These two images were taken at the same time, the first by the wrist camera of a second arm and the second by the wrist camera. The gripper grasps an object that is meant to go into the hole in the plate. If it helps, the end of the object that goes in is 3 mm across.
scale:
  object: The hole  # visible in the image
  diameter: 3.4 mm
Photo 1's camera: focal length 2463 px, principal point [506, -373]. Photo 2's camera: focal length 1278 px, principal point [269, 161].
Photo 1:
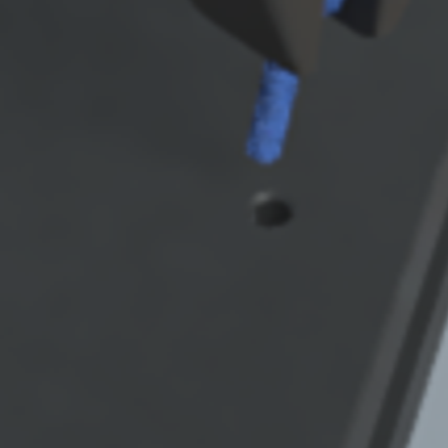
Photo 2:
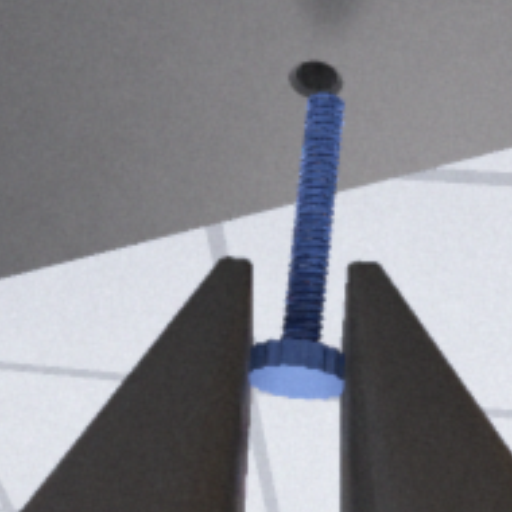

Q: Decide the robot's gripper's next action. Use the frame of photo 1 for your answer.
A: Swing the object's tail end 11° left and 8° away from the camera, pivoting on its leading end. Shift the object 2.7 mm towards the camera. Then push it straight in.
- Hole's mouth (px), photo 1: [271, 208]
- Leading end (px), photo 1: [263, 149]
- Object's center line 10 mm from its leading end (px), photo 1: [280, 73]
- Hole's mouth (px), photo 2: [315, 80]
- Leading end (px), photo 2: [326, 101]
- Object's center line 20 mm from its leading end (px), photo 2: [300, 345]
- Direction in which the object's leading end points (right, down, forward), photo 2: [0.11, -0.88, 0.47]
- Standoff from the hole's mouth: 4.5 mm
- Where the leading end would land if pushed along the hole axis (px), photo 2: [334, 61]
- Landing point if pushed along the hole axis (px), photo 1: [265, 187]
